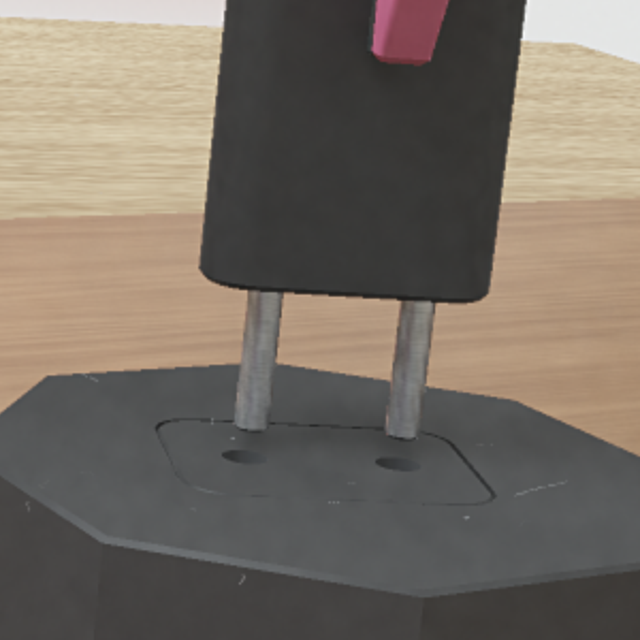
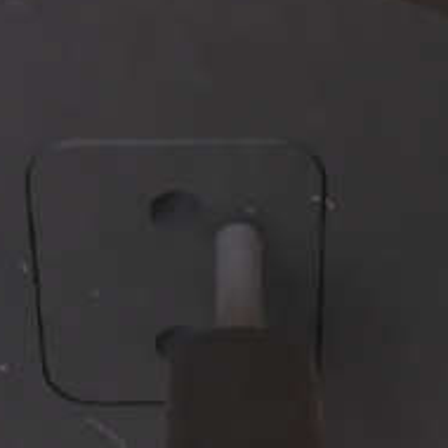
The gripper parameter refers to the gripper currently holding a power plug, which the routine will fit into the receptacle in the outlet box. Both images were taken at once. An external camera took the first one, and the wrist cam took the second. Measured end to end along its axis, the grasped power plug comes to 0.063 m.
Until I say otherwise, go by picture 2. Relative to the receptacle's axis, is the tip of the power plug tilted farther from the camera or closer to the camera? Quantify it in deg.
0 degrees
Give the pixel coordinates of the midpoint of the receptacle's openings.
(178, 280)
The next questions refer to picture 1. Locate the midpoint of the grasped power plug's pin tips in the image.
(326, 432)
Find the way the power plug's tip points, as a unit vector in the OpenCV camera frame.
[-0.10, 0.96, 0.24]
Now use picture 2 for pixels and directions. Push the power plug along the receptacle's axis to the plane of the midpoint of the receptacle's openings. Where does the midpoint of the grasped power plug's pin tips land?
(237, 291)
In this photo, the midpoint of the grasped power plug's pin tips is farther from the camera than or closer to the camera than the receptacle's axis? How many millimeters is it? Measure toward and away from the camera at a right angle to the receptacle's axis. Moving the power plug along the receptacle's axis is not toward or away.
1.6 mm farther
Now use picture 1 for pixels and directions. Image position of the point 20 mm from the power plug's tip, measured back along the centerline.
(345, 275)
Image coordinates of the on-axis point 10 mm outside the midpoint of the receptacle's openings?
(331, 381)
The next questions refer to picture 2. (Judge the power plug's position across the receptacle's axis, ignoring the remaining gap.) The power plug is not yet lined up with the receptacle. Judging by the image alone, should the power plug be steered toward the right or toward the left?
Toward the left
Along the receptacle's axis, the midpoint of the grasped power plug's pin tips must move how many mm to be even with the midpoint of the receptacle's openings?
1.7 mm
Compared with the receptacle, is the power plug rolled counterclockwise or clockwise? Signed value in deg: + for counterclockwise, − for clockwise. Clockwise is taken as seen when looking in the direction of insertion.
-1
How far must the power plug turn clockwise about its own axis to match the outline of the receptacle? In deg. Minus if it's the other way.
-1
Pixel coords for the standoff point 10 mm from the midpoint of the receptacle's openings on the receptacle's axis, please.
(176, 356)
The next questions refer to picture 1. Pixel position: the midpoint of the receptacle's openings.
(322, 460)
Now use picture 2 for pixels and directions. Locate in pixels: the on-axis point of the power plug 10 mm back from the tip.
(239, 382)
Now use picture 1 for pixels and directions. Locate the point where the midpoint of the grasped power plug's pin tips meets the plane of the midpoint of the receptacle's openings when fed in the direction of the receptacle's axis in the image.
(325, 446)
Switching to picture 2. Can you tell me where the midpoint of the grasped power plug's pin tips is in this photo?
(237, 303)
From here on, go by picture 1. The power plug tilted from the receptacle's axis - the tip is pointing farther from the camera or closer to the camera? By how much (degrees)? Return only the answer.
0 degrees
